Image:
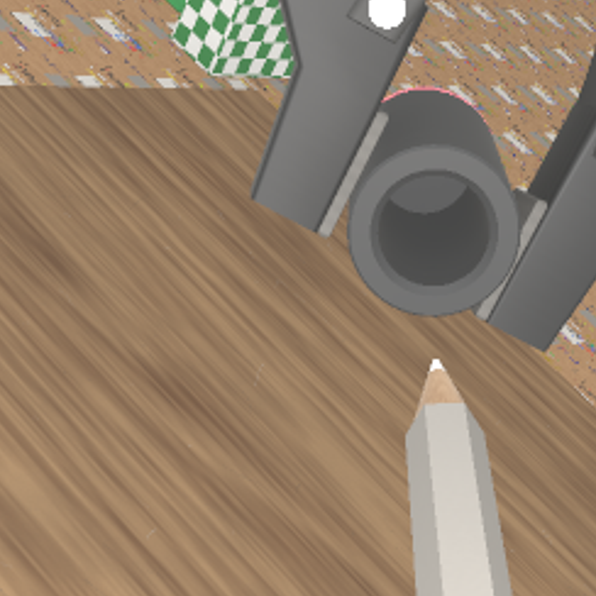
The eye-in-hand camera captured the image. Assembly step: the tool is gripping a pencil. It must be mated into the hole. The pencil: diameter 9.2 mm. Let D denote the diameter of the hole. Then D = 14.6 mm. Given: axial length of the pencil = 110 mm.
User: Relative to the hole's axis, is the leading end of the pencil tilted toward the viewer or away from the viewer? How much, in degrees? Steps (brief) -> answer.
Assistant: If it were straight, the pencil would be seen about 20° from end-on
It's seen about 25° from end-on
Its tail end leans 25 - 20 = 5° away from the viewer, so its leading end points toward the viewer
=> 5 degrees toward
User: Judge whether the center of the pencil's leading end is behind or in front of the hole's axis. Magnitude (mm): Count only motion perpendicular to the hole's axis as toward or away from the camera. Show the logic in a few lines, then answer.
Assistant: Leading end at [435, 362], hole at [434, 234]
Gap along the axis ≈ 7.9 mm
Pushed straight in, it lands at [433, 341]
Its miss has a component of 106.6 px away from the viewer
Scale that way ≈ 7.37 px/mm
Offset = 106.6 / 7.37 = 14.5 mm
=> 14.5 mm behind
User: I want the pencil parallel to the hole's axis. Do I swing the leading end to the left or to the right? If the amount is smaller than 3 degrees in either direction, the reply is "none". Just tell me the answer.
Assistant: none
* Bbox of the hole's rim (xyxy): [378, 177, 489, 288]
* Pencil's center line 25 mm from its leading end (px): [447, 453]
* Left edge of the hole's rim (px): [378, 241]
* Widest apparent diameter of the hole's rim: 113 px
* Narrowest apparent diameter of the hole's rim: 110 px
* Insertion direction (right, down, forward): [-0.03, -0.46, 0.89]
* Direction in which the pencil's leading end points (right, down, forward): [-0.04, -0.53, 0.85]
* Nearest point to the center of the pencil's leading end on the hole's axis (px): [436, 251]
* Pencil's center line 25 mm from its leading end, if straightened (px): [444, 439]
